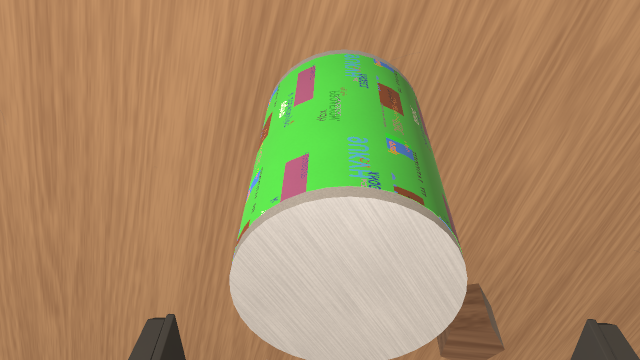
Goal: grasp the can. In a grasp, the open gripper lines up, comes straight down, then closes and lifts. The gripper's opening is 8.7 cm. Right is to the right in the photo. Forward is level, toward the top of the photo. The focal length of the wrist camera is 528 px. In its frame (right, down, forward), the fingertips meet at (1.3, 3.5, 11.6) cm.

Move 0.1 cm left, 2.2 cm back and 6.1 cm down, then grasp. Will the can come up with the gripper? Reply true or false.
true

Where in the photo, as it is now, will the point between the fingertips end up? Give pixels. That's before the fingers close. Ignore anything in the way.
(356, 233)

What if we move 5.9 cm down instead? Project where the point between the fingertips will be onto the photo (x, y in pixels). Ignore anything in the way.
(364, 185)

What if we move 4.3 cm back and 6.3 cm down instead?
(358, 274)

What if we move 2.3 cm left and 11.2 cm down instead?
(300, 106)
